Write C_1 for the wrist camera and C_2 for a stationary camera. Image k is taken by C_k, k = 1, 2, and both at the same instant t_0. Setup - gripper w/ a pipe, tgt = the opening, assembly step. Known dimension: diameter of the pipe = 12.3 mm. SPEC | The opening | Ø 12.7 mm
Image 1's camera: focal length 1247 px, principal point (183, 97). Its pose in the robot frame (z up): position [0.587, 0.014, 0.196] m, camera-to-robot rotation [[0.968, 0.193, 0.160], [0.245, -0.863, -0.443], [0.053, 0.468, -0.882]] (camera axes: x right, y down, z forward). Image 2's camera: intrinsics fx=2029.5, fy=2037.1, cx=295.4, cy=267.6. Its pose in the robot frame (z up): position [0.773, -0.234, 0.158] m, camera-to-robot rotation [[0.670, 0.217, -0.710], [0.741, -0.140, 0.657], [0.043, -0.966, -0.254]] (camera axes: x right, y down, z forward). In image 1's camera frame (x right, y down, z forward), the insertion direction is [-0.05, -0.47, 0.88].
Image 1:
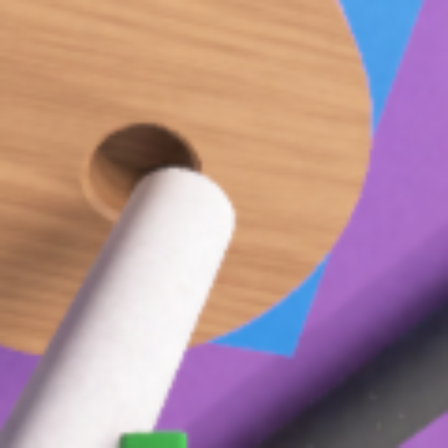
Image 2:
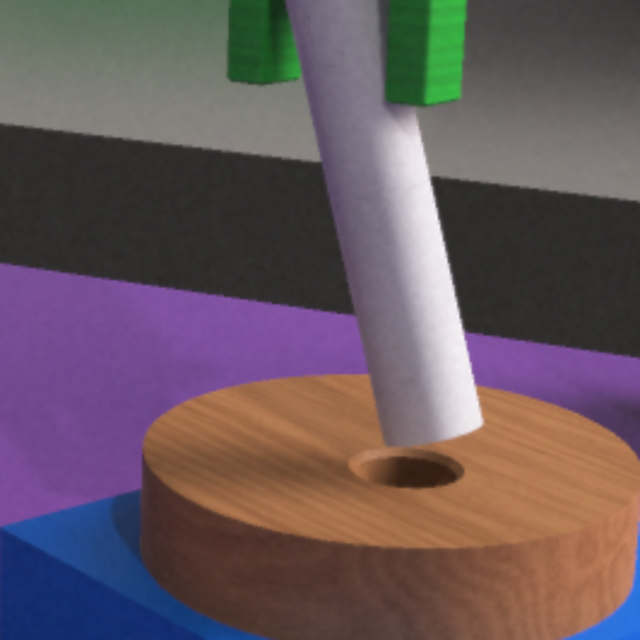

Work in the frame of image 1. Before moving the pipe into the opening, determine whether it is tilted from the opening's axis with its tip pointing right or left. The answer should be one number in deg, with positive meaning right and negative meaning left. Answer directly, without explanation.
18

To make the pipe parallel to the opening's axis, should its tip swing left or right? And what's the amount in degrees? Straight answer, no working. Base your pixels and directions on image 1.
Left, 18°

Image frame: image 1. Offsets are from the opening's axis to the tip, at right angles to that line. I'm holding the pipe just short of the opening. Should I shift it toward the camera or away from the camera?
I should shift it toward the camera.
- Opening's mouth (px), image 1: (141, 176)
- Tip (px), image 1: (181, 214)
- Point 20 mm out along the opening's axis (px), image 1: (146, 276)
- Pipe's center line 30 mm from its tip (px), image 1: (99, 385)
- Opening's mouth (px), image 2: (406, 467)
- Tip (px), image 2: (433, 433)
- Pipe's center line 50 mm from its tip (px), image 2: (344, 30)
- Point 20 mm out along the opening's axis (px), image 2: (415, 313)
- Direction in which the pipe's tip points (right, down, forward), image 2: [0.22, 0.97, 0.09]
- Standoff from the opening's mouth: 6.0 mm
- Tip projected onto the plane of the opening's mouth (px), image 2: (430, 479)
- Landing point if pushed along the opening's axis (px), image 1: (178, 187)

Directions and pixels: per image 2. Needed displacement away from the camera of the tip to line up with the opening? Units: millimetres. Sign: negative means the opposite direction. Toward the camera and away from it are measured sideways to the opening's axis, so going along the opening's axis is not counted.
3.6
